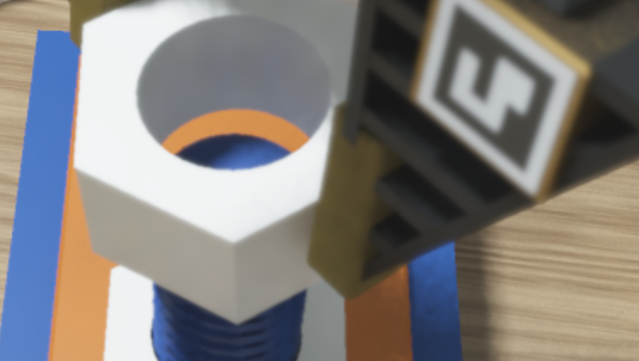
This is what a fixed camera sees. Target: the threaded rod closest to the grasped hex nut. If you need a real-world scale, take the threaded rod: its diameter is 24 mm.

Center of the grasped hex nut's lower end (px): [237, 181]
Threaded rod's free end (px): [235, 196]
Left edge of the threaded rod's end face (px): [157, 191]
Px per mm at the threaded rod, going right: 7.2
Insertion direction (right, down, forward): [-0.02, 0.55, 0.83]
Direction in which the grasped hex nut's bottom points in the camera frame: [0.05, 0.54, 0.84]
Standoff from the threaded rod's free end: 3.7 mm
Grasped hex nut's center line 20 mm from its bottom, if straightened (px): [243, 90]
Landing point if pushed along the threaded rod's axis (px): [236, 196]

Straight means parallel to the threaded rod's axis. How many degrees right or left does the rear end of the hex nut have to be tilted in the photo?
4° right.

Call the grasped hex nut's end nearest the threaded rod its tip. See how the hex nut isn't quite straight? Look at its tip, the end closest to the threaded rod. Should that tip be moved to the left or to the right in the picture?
Left

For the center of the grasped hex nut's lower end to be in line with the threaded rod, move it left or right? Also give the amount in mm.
0.0 mm

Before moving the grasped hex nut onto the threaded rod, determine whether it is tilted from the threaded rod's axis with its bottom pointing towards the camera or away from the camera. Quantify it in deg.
Away, 1°
